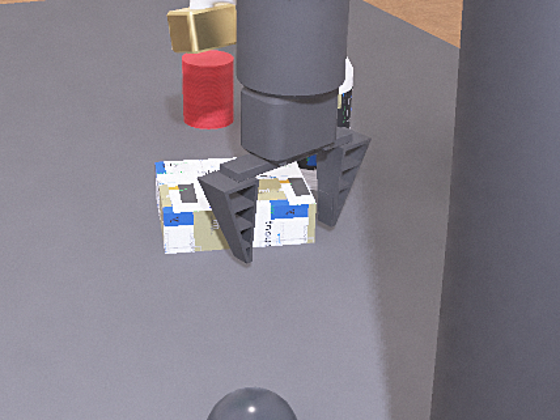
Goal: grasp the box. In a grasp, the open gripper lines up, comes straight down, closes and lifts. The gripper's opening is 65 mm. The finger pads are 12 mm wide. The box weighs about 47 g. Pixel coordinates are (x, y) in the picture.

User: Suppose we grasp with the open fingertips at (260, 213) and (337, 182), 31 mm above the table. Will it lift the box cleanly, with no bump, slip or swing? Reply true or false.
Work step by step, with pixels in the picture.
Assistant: Way in: clear.
Between the pads: nothing. They close 3 mm short of it.
Answer: false
